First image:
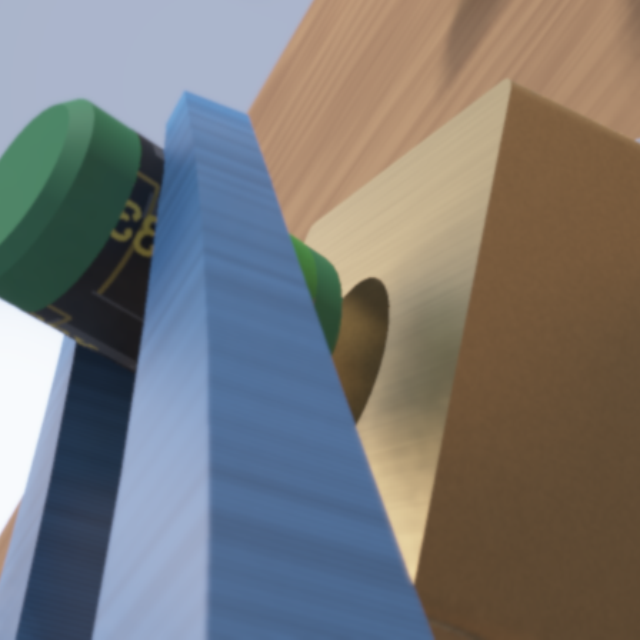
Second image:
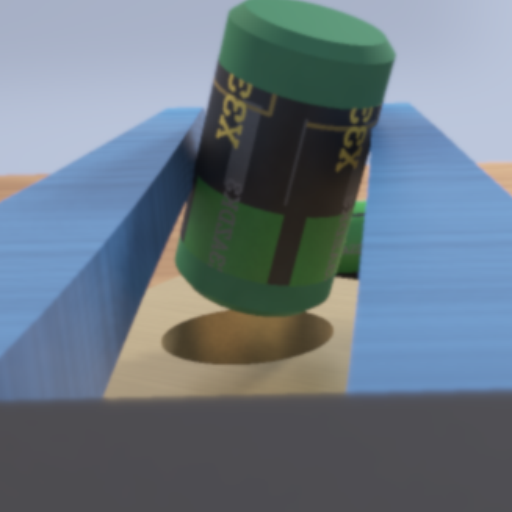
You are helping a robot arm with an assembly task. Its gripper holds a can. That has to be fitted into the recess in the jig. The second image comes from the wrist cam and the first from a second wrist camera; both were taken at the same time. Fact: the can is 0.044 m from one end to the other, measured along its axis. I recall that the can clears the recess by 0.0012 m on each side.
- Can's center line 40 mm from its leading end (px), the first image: [39, 195]
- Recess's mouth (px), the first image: [338, 372]
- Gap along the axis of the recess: 8.4 mm
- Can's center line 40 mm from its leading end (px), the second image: [310, 43]
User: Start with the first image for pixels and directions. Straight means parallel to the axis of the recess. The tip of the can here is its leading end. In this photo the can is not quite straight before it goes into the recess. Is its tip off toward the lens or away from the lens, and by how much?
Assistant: Away from the lens, 17.3°
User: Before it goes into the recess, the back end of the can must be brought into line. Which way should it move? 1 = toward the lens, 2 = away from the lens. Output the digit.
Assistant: 2
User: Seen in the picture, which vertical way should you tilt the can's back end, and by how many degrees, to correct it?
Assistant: Down, 6.4°
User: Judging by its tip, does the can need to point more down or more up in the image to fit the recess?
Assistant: up
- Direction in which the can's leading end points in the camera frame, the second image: [-0.27, 0.90, 0.35]
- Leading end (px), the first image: [285, 343]
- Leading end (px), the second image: [251, 283]
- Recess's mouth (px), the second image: [248, 334]
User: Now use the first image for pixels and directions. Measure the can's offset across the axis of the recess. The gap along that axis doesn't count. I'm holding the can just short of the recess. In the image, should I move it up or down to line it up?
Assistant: down
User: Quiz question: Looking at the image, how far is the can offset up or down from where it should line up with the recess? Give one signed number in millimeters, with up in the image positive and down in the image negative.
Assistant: +0.7 mm
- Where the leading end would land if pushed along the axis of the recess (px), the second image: [253, 334]
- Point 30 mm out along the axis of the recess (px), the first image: [134, 285]
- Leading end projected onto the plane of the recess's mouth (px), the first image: [341, 368]
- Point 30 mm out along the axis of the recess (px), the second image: [238, 149]
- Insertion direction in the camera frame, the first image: [0.90, 0.42, 0.14]
